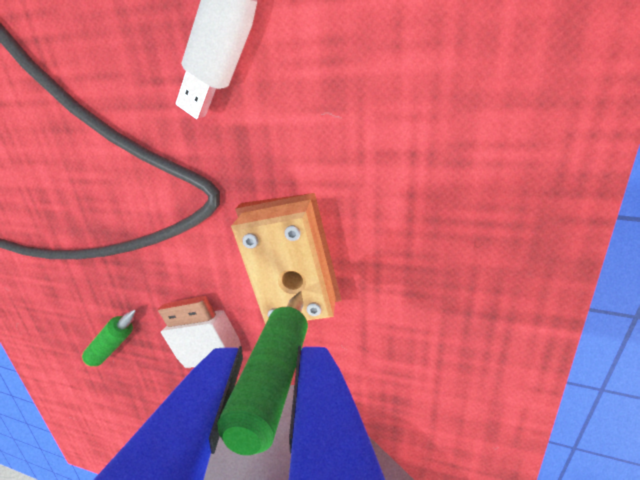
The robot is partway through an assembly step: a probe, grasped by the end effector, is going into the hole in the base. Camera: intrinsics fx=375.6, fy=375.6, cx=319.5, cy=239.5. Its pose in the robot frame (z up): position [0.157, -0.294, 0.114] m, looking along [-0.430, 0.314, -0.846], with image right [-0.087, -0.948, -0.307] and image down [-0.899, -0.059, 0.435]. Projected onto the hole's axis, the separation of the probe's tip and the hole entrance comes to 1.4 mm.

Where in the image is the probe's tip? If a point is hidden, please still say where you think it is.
(300, 291)
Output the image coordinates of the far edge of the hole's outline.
(289, 290)
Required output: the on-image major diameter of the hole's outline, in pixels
22 px
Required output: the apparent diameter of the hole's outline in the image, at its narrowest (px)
19 px
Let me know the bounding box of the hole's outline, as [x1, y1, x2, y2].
[281, 272, 302, 291]
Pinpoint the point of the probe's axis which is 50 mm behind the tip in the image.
(253, 410)
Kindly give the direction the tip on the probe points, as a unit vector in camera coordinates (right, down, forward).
[0.15, -0.38, 0.91]
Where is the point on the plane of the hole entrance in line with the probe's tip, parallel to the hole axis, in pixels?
(301, 289)
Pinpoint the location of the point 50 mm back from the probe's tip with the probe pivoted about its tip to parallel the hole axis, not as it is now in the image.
(267, 416)
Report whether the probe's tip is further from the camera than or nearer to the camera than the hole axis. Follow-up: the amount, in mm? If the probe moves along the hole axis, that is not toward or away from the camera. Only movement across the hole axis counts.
further, 1.8 mm
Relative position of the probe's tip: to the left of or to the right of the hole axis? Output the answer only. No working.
right
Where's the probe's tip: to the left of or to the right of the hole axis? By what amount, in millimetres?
right, 3.8 mm
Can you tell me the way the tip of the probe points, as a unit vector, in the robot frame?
[-0.06, 0.16, -0.98]
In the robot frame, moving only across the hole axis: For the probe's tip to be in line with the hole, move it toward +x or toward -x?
+x
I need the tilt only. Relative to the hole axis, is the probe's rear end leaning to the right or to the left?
left
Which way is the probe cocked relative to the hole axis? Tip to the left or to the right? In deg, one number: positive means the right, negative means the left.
3.5
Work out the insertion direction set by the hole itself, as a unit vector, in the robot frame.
[-0.03, 0.22, -0.98]
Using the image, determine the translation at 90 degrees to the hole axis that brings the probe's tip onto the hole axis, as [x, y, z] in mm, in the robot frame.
[3.0, 2.9, 0.5]
